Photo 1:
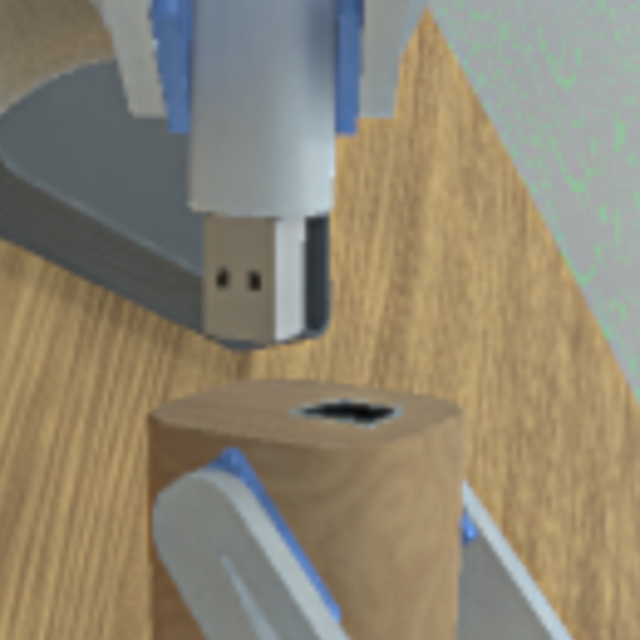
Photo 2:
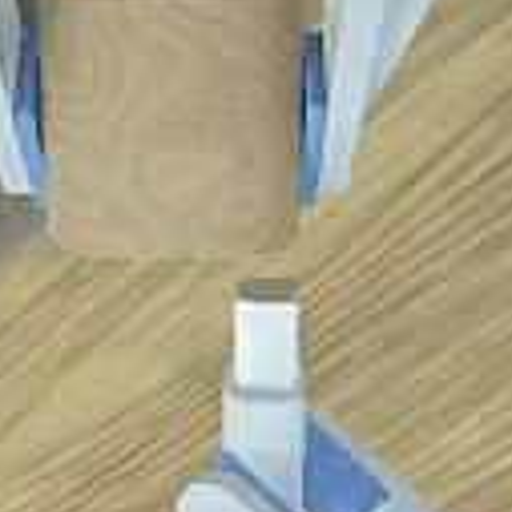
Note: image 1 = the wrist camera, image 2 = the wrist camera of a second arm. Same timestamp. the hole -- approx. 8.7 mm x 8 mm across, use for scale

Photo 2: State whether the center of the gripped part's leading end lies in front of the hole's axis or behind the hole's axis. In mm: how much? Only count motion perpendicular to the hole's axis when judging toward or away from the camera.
3.4 mm behind

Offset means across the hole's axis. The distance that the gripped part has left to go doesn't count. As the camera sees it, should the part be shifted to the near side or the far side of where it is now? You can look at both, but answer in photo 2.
the near side

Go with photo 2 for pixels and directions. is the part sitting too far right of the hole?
yes

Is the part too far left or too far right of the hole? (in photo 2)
right
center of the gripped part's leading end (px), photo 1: (258, 334)
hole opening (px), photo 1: (351, 412)
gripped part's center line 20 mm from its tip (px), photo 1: (261, 127)
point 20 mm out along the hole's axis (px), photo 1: (354, 221)
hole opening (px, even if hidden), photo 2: (161, 225)
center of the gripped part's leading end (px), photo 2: (266, 289)
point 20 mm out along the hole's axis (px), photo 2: (165, 378)
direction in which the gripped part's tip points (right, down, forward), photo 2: [0.00, -0.87, -0.49]
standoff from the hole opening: 9.6 mm
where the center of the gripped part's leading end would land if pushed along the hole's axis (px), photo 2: (268, 215)
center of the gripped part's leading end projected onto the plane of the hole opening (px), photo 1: (257, 430)

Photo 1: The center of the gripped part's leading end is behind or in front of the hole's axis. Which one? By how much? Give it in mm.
8.7 mm in front

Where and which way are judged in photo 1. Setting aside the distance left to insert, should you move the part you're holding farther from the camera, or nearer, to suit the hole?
Farther
